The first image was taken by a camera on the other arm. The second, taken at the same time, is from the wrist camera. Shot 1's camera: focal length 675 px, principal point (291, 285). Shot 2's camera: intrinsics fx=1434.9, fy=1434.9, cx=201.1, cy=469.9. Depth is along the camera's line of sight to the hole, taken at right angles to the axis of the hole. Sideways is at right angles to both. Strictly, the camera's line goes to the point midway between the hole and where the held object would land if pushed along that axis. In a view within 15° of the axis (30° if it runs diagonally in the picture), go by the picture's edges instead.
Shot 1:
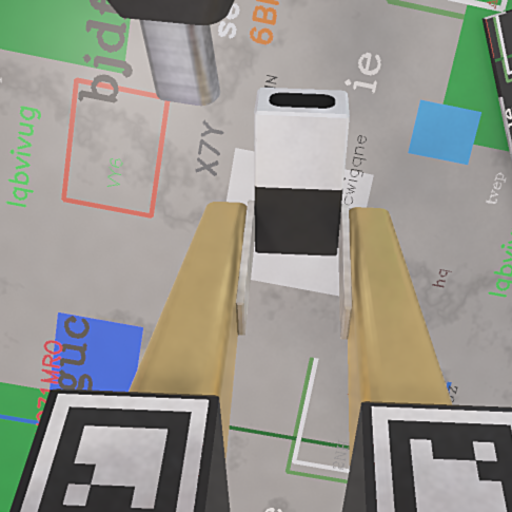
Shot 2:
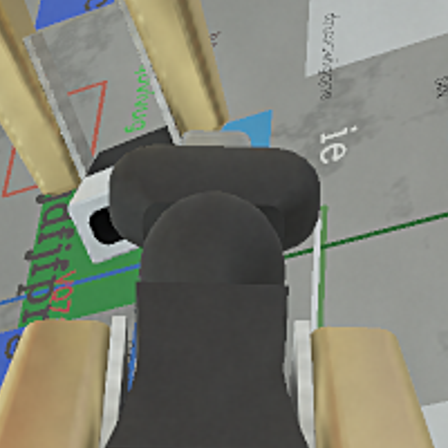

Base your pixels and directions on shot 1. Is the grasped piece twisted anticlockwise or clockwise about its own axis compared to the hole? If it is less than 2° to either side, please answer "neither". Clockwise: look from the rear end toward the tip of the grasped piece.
clockwise
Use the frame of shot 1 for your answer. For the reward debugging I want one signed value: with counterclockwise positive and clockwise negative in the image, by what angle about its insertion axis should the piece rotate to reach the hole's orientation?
24°
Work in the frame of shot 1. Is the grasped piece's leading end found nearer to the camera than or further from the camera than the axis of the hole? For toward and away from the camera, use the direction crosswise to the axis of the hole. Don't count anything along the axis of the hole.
nearer
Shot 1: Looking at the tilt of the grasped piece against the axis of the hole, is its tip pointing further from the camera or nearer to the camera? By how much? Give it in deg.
further, 1°
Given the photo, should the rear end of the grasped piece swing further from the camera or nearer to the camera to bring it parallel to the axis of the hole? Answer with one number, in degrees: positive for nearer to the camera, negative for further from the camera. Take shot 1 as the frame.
-1
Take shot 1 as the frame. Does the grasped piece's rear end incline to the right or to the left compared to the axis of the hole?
left
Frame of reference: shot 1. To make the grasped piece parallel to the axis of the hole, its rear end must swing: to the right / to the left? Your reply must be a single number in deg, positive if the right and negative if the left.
6
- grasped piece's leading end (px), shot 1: (188, 96)
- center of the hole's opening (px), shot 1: (302, 100)
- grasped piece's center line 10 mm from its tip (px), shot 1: (174, 20)
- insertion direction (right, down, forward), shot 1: [-0.03, 0.78, 0.63]
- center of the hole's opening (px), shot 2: (124, 219)
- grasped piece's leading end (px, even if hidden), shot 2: (215, 147)
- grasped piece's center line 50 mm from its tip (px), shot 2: (212, 264)
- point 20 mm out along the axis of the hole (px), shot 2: (99, 275)
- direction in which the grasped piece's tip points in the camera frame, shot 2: [0.01, -0.42, 0.91]
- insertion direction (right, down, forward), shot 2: [0.10, -0.48, 0.87]
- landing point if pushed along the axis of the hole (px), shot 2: (217, 142)
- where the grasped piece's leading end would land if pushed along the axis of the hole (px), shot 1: (189, 111)
